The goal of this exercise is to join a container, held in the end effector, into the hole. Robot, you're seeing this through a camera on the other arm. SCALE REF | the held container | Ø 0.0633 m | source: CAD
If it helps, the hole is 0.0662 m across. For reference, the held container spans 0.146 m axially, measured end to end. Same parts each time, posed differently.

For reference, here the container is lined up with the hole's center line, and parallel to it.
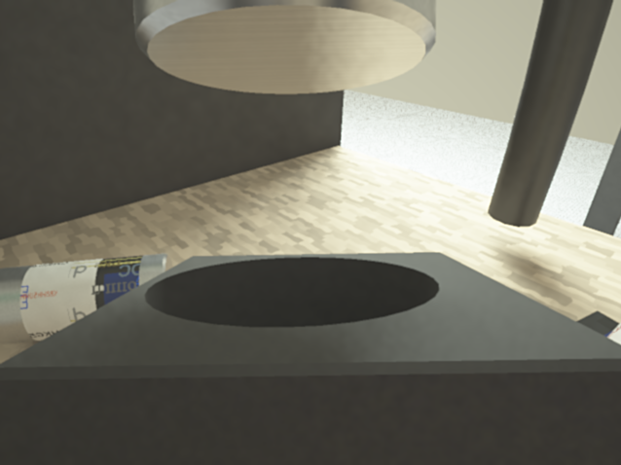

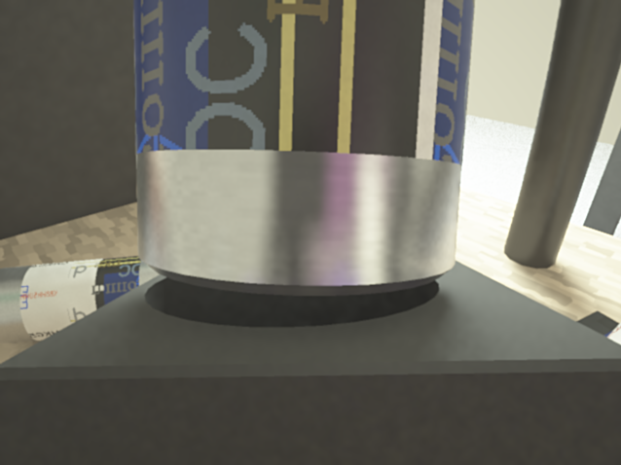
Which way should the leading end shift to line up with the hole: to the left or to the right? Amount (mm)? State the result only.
left, 1.0 mm
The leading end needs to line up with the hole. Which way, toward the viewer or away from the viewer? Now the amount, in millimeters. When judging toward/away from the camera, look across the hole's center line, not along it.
away, 9.1 mm
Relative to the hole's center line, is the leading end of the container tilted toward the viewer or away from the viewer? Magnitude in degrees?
0°
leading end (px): (298, 258)

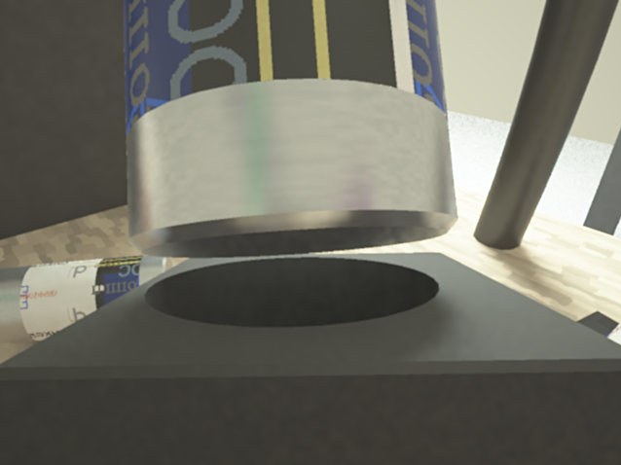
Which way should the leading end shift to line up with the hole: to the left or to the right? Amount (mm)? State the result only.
left, 0.8 mm
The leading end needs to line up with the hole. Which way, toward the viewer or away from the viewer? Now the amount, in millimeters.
away, 12.4 mm
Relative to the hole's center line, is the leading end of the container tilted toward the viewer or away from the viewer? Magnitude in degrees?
toward, 12°
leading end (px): (296, 246)

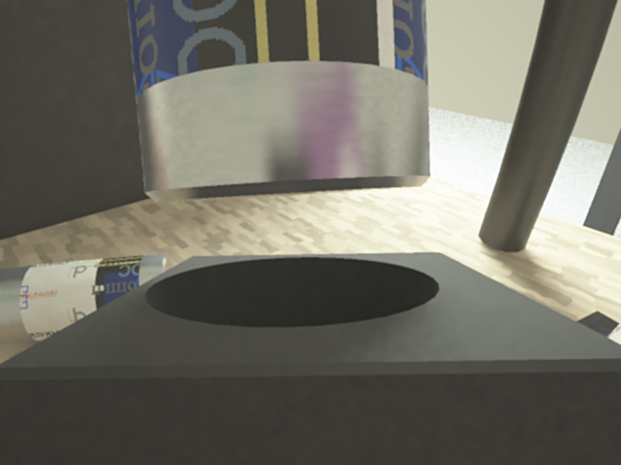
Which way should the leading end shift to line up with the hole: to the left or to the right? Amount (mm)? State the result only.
right, 0.3 mm
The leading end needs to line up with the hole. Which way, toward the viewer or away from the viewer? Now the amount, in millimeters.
toward, 0.6 mm
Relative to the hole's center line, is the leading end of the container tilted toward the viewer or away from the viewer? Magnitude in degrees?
toward, 1°
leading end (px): (290, 194)

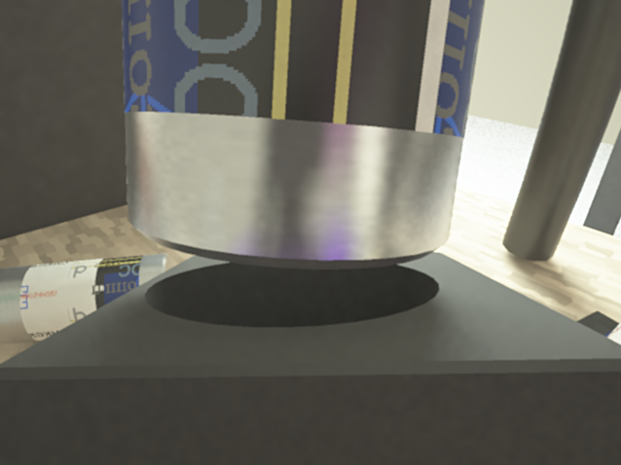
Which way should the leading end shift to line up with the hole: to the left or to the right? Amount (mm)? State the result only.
right, 0.3 mm
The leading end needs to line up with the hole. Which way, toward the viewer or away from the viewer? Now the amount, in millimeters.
away, 9.5 mm
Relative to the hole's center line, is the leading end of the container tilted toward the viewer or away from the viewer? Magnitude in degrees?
away, 7°
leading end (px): (291, 225)

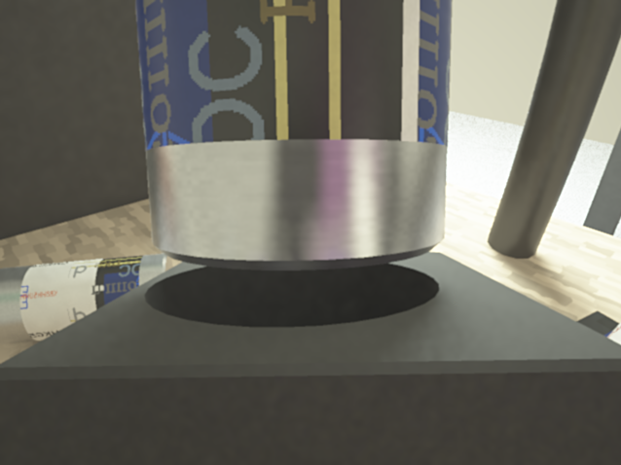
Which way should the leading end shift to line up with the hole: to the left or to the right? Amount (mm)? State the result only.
left, 1.6 mm
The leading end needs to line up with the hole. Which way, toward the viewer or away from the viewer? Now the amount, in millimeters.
away, 2.4 mm
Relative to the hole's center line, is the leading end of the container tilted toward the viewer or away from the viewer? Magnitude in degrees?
away, 2°
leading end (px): (300, 241)

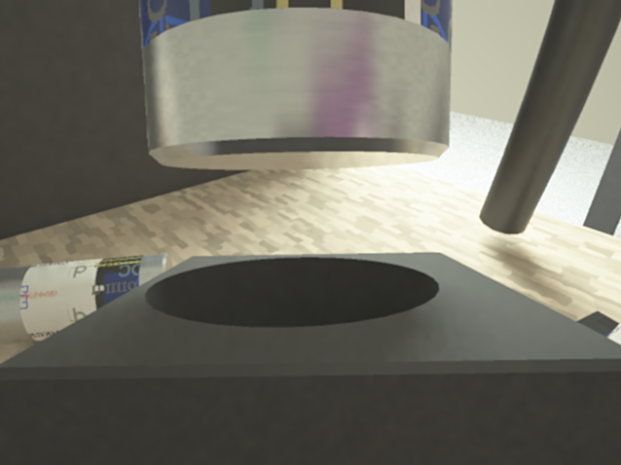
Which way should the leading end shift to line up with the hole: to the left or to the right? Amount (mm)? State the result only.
left, 2.1 mm
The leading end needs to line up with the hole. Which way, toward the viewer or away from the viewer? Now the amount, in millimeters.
away, 2.7 mm
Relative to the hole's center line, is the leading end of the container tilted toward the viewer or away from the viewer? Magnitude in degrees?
0°
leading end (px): (300, 163)

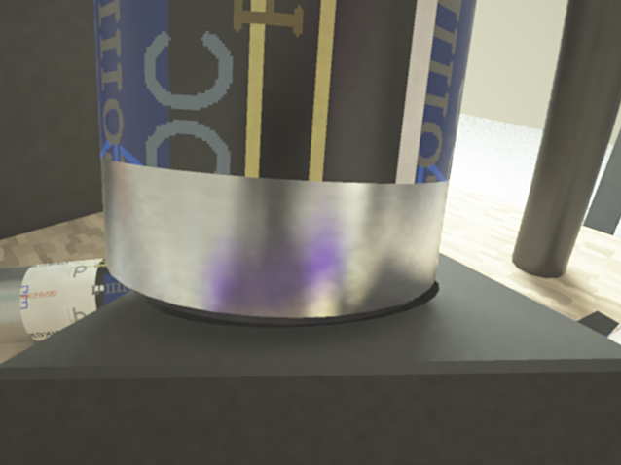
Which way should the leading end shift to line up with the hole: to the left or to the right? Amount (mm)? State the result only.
right, 3.8 mm
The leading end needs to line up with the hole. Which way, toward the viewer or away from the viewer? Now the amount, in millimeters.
away, 11.7 mm
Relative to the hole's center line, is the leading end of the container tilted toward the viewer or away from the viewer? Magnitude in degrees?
away, 7°
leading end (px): (276, 260)
